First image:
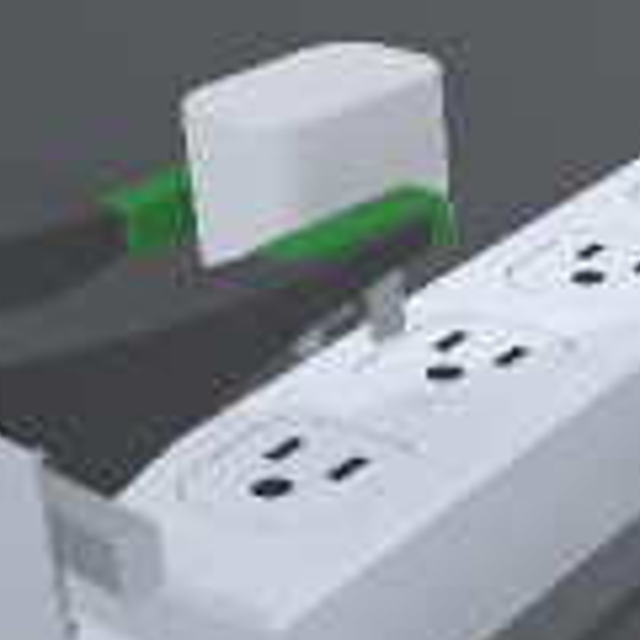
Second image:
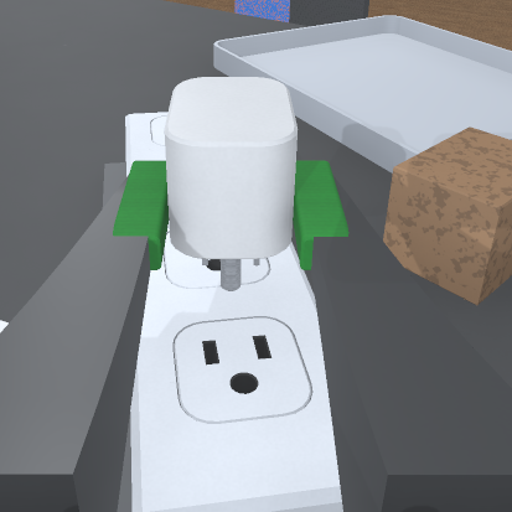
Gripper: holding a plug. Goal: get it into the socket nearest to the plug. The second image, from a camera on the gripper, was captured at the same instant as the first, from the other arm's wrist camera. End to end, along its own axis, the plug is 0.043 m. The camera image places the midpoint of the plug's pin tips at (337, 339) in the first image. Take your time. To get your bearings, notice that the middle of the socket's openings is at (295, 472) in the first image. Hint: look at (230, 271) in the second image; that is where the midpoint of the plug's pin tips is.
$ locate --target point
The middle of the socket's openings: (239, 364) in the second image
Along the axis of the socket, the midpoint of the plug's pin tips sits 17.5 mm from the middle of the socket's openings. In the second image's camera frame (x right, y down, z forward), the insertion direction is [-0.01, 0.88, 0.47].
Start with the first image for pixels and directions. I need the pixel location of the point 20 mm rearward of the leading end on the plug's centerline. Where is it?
(325, 222)
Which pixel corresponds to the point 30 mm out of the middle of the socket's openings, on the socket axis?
(277, 298)
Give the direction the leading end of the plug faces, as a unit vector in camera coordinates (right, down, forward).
[0.11, 0.83, 0.55]
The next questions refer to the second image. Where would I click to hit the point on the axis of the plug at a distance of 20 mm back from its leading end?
(230, 200)
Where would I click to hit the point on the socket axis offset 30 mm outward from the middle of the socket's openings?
(241, 261)
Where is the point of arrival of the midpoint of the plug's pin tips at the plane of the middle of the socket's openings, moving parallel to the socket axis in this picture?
(230, 326)
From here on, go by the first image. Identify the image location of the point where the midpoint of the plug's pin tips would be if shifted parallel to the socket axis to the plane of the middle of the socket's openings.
(345, 437)
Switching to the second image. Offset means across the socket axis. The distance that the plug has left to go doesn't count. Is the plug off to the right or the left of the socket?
It's off to the left.
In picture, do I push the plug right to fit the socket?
Yes
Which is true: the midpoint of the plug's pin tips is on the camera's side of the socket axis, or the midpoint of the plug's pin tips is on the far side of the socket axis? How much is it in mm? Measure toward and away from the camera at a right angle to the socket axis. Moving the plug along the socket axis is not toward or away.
13.2 mm to the far side
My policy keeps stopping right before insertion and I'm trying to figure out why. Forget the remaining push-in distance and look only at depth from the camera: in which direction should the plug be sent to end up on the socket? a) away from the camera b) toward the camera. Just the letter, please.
b
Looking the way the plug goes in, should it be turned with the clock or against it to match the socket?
Against it
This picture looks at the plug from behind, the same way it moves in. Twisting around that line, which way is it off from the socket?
Clockwise.
